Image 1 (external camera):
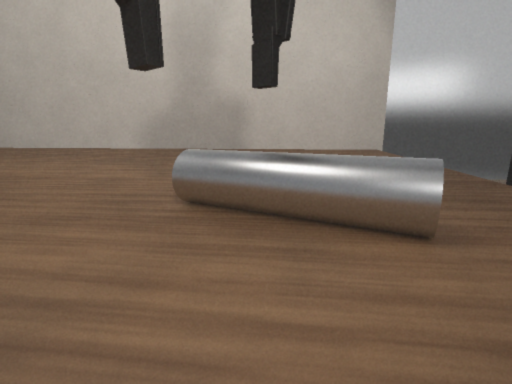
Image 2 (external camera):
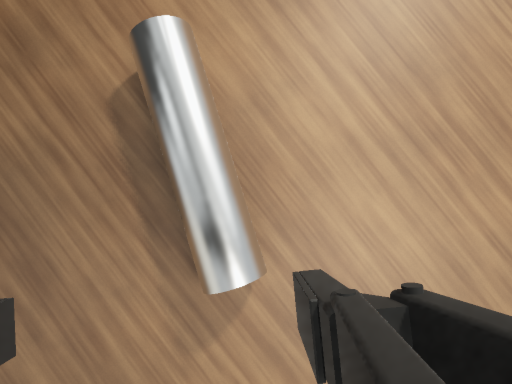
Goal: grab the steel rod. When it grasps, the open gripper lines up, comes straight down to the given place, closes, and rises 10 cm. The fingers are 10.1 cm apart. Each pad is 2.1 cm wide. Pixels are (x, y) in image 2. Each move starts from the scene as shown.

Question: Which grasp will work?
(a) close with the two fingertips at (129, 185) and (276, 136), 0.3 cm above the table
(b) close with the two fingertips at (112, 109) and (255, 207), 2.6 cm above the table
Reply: (a)
